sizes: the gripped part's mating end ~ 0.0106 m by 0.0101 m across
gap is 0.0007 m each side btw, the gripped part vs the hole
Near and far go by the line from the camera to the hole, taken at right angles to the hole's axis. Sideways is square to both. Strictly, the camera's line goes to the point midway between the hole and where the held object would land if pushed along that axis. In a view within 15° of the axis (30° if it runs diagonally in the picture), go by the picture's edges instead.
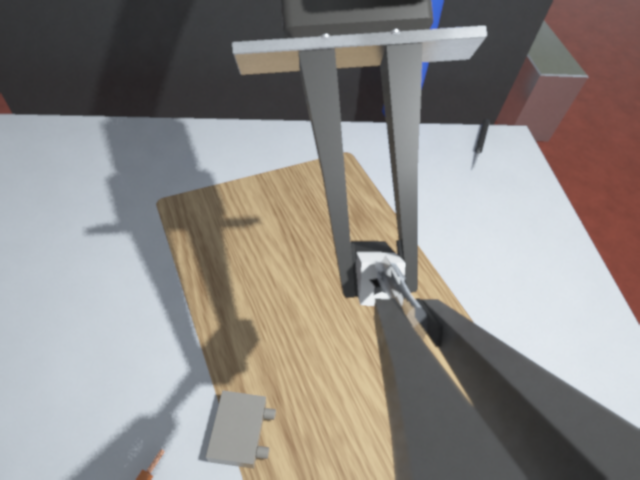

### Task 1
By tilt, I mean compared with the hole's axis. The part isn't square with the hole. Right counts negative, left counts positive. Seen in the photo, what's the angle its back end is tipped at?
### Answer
2°

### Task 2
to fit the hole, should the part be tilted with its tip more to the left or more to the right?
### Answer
left

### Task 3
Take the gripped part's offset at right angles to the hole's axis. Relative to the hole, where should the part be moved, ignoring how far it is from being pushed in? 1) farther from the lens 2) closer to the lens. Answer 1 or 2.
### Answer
1

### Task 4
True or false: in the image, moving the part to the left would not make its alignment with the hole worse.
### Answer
True

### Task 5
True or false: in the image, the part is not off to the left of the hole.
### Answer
True

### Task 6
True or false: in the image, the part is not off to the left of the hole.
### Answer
True
